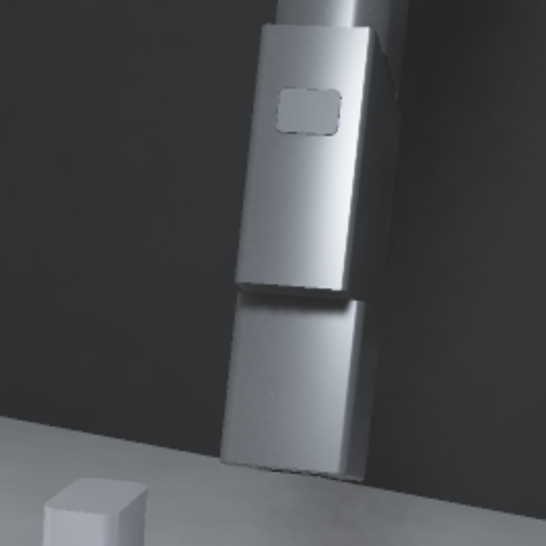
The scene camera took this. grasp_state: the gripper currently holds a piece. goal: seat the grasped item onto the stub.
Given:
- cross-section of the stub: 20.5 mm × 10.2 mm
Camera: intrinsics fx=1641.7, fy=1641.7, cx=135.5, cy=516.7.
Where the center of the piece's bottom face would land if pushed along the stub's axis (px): x=293, y=495
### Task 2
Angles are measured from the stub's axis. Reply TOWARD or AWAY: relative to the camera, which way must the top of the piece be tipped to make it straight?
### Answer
TOWARD
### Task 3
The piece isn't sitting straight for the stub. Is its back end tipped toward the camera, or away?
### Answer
Away
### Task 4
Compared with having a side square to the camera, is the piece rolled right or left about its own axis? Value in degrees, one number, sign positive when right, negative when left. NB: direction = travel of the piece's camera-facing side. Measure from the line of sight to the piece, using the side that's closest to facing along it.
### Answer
-8
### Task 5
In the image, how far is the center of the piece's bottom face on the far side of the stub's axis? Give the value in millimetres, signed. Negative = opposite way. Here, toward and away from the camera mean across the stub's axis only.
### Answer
+8.4
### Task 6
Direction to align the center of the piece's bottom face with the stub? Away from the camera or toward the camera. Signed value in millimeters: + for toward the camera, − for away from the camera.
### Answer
+8.4
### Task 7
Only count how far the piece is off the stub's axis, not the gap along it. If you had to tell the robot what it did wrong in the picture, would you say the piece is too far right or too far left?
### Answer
I'd say it's too far right.
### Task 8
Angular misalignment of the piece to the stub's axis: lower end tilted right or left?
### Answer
Left
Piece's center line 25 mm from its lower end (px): x=314, y=293
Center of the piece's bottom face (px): x=295, y=472
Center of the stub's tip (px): x=97, y=495
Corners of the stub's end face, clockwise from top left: x=39, y=507, x=81, y=476, x=151, y=484, x=115, y=516
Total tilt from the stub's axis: 13°
